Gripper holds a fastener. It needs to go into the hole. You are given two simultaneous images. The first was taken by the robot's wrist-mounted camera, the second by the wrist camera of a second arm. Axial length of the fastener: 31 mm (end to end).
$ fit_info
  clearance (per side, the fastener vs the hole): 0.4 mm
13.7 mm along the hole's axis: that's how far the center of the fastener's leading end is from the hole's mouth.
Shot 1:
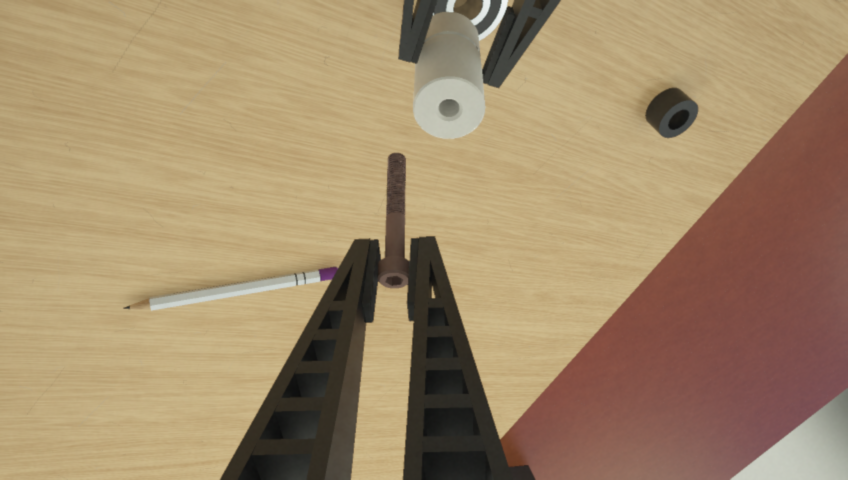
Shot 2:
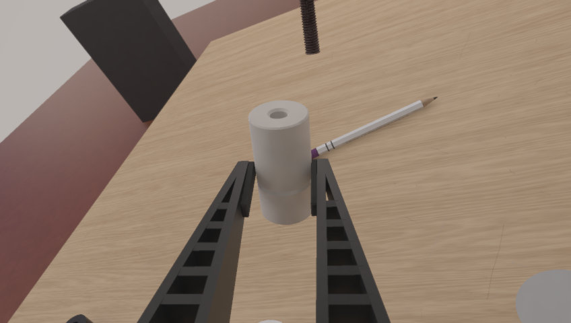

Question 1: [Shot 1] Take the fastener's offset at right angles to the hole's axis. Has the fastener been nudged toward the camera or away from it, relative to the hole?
Away from it
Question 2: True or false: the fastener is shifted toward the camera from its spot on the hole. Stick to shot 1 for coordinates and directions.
False
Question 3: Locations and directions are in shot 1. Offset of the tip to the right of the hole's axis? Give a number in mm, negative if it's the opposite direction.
-11
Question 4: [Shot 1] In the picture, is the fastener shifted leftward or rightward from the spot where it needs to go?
It's shifted leftward.
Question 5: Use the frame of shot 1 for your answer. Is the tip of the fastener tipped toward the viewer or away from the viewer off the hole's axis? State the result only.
Toward
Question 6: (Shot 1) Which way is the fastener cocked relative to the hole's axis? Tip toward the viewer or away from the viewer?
Toward
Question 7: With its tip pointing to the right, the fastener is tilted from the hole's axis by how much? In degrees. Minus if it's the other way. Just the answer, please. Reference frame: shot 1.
-2
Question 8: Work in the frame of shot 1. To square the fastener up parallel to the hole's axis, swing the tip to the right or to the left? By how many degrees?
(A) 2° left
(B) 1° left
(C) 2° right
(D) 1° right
C
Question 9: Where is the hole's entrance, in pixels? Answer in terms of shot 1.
(449, 109)
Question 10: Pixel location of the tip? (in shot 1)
(396, 158)
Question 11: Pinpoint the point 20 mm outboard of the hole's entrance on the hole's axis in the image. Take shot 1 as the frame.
(450, 163)
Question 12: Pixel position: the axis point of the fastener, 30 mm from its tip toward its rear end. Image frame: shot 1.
(394, 275)
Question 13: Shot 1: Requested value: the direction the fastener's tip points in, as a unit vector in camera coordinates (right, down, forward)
[-0.01, -0.80, 0.60]
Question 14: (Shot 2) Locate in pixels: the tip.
(312, 53)
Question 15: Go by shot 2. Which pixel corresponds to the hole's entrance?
(278, 113)
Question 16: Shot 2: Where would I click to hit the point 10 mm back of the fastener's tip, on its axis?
(308, 13)
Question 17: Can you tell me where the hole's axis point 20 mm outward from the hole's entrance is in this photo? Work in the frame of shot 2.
(271, 39)
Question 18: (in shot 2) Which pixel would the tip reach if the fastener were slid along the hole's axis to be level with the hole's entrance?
(314, 100)
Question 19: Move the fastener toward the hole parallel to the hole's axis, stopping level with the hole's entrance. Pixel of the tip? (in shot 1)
(399, 122)
